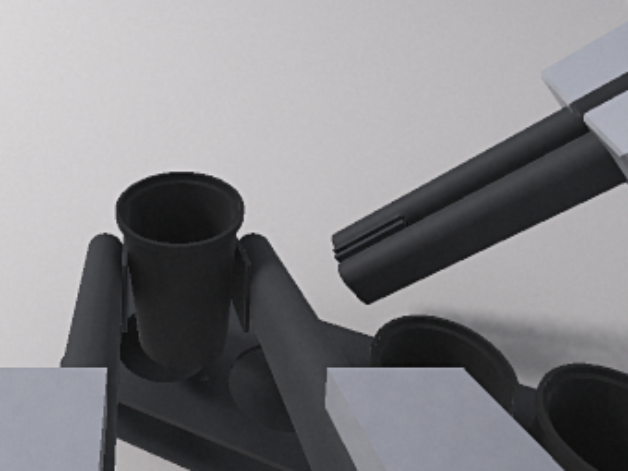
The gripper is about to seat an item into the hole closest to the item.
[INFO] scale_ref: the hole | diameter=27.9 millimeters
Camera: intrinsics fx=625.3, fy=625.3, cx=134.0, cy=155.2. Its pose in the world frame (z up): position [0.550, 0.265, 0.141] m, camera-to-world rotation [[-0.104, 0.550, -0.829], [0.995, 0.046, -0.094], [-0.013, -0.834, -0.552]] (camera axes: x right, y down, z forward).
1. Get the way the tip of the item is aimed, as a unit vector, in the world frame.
[0.05, 0.05, -1.00]
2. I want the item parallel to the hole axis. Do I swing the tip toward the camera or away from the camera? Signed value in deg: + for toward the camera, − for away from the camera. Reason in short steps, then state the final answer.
If it were straight, the item would be seen about 41° from end-on
It's seen about 43° from end-on
Its rear end leans 43 - 41 = 2° away from the camera, so its tip points toward the camera
=> -2
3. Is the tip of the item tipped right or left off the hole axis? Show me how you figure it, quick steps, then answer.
Tip at (183, 333)
30 mm back along its center line: (180, 249)
If it were straight, that would be at (186, 252)
The difference has a component of 6.3 px left
At about 3.99 px/mm, that's 6.3 / 3.99 = 1.6 mm
Its rear end leans asin(1.6 / 30) = 3° that way, so its tip points right
=> Right
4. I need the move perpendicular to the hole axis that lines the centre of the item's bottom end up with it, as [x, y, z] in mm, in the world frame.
[-4.1, -5.6, 0.0]
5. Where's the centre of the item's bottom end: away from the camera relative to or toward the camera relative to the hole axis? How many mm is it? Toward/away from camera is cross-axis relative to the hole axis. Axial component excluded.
Toward, 4.2 mm
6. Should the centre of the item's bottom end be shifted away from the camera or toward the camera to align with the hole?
Away
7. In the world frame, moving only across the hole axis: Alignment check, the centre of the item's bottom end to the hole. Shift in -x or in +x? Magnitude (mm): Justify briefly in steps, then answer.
Move right ≈ -5.5 mm, along [-0.03, 1.00, 0.00]
Move away from the camera ≈ 4.2 mm, along [-1.00, -0.03, 0.00]
x: -5.5 × -0.03 + 4.2 × -1.0 = -4.0 mm
=> -x, 4.0 mm
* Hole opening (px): (163, 341)
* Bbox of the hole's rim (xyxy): [115, 305, 211, 382]
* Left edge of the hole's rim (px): (116, 339)
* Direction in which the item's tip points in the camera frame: [0.06, 0.86, 0.51]
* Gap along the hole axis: 8.7 mm
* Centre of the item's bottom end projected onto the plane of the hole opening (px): (182, 354)
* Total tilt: 4°
